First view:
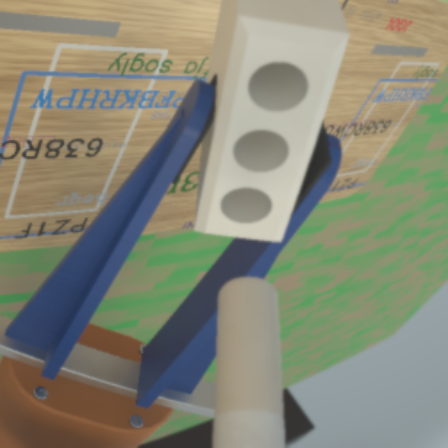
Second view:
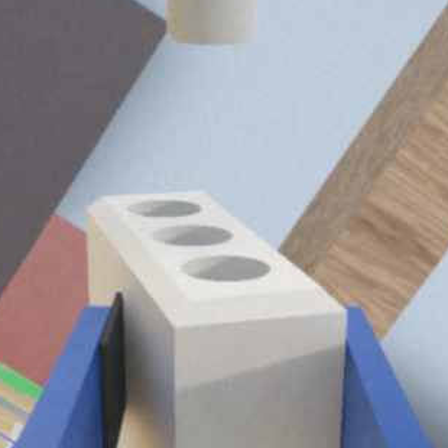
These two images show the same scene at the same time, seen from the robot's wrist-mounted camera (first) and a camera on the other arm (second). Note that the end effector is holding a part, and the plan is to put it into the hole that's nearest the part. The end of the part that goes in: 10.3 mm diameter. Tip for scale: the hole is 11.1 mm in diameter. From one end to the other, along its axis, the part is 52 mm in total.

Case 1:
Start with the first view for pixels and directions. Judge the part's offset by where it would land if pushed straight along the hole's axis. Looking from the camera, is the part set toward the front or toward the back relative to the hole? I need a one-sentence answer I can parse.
It is set toward the front.
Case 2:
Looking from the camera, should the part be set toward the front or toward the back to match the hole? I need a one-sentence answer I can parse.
It should be set toward the back.
